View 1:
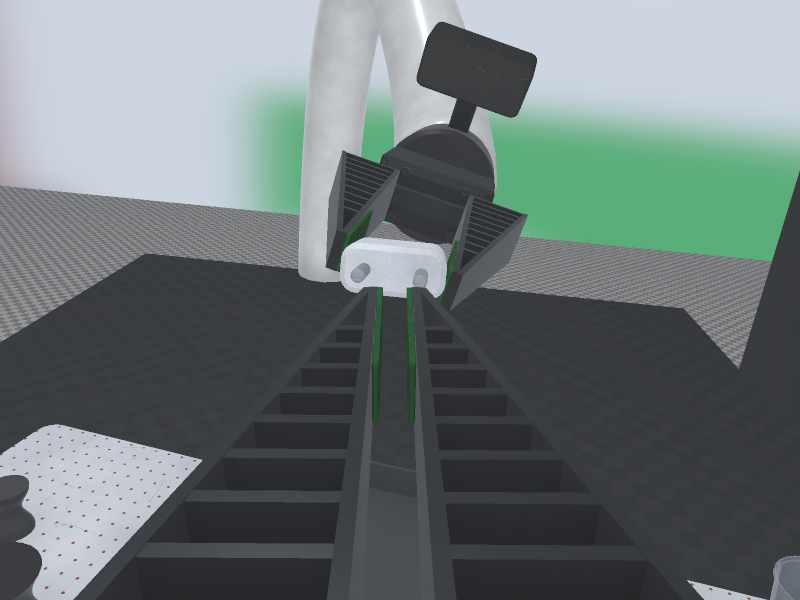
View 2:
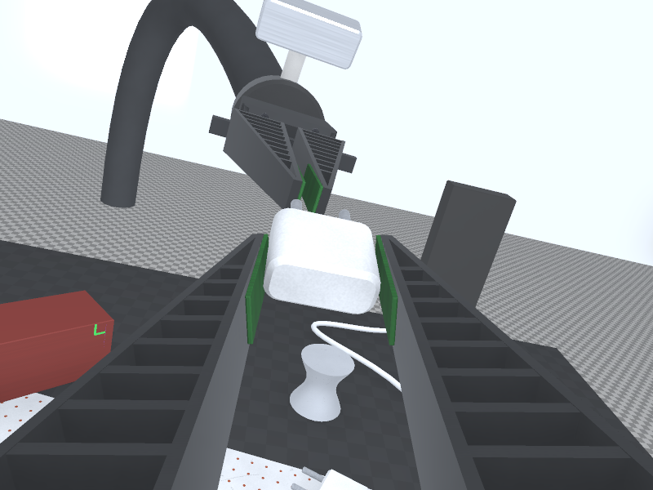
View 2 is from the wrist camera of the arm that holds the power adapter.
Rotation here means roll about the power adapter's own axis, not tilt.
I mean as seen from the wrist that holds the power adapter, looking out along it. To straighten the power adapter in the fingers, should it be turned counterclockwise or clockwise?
Counterclockwise
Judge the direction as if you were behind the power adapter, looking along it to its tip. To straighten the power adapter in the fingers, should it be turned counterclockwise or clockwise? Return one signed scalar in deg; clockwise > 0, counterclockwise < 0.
-14
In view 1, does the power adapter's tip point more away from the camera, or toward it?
Toward
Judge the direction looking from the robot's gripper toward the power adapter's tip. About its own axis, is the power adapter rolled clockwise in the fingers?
Yes
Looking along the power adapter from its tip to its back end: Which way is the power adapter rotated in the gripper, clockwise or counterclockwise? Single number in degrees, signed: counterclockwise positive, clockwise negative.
14
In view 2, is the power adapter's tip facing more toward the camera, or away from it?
Away
